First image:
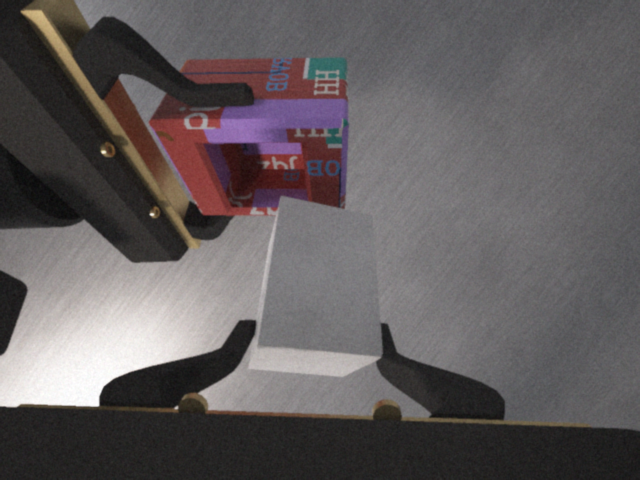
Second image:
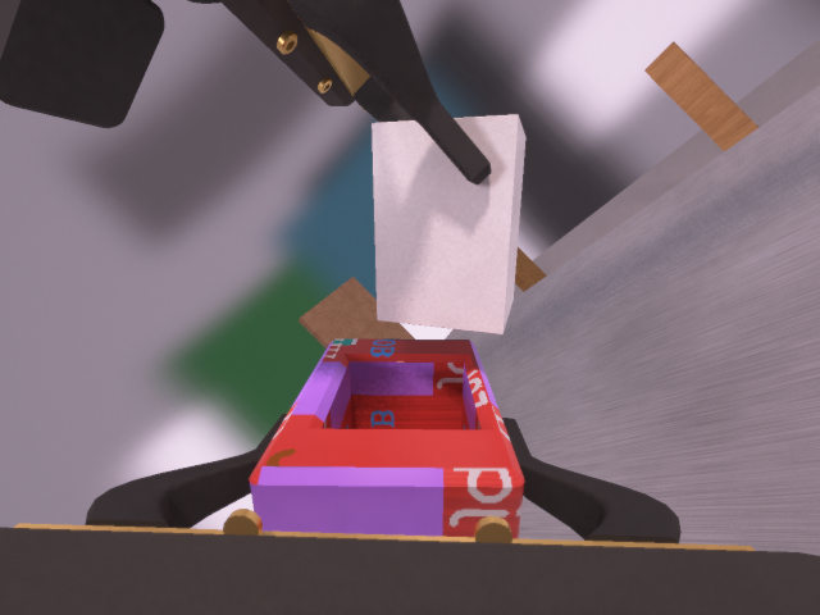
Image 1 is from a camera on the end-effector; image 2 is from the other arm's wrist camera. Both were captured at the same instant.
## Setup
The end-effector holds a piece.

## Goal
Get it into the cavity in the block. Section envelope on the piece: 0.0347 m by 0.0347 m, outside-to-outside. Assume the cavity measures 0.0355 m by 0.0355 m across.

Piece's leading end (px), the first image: (316, 231)
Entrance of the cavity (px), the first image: (261, 182)
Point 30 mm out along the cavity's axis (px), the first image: (247, 245)
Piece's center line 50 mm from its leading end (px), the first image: (308, 360)
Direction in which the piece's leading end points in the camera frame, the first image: [0.03, -0.82, 0.57]
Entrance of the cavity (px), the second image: (404, 384)
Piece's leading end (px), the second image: (451, 309)
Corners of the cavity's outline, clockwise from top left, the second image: (349, 356), (464, 356), (482, 424), (319, 423)
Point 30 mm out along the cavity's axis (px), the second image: (403, 272)
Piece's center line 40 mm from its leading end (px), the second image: (455, 172)
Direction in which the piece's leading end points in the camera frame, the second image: [0.00, 0.96, 0.28]
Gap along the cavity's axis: 14.0 mm
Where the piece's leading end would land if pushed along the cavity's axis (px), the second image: (450, 351)
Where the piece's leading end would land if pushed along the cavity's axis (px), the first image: (317, 205)

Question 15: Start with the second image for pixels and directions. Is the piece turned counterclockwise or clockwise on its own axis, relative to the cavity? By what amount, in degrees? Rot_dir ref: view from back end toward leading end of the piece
Clockwise, 17.6°

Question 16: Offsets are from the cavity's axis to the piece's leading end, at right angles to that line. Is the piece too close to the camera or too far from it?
Too far

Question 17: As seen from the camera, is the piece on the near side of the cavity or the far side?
far

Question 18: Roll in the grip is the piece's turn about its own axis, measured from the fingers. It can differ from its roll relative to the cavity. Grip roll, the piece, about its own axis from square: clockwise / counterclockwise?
Clockwise
